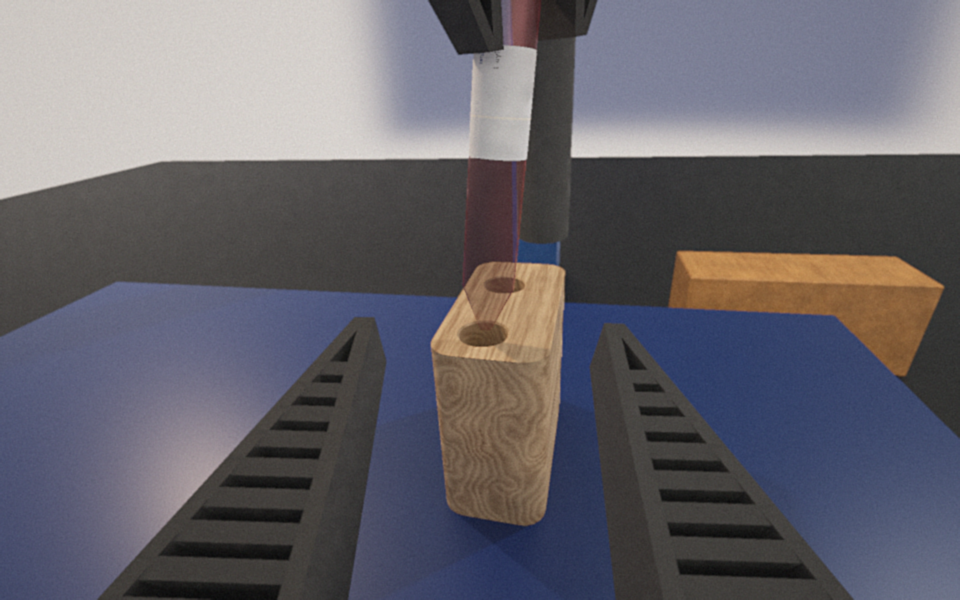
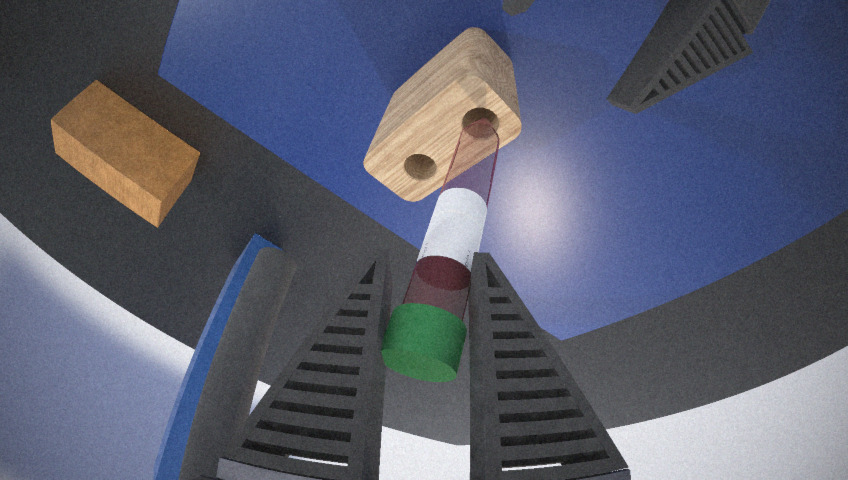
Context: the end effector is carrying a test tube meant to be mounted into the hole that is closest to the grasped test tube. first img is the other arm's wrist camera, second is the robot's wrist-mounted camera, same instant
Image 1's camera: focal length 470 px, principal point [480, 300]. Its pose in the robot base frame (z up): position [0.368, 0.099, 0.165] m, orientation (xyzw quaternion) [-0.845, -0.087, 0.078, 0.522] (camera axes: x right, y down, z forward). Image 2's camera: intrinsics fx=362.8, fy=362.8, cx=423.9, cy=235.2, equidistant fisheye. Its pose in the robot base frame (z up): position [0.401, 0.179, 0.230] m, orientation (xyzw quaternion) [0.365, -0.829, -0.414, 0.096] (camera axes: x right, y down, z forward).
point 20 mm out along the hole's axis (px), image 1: [481, 283]
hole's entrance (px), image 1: [483, 333]
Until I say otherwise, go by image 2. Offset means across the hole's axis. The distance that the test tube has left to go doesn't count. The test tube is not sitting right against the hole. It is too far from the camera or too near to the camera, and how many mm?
Too near to the camera, by 4.2 mm.
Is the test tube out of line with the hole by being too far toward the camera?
Yes
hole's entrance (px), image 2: [480, 124]
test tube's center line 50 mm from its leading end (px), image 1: [495, 183]
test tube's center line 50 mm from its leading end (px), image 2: [466, 191]
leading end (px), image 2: [484, 122]
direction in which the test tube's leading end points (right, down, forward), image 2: [0.26, -0.74, 0.62]
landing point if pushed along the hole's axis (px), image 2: [484, 117]
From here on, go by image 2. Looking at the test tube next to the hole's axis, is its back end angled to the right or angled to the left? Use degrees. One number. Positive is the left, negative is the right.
6.6
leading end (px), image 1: [485, 327]
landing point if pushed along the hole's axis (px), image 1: [485, 339]
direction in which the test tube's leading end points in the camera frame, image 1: [-0.06, 0.92, 0.39]
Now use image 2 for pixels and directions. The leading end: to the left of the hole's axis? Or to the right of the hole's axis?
right
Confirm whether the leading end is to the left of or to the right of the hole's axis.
right
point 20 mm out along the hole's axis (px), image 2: [479, 147]
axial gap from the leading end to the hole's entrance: 4.6 mm
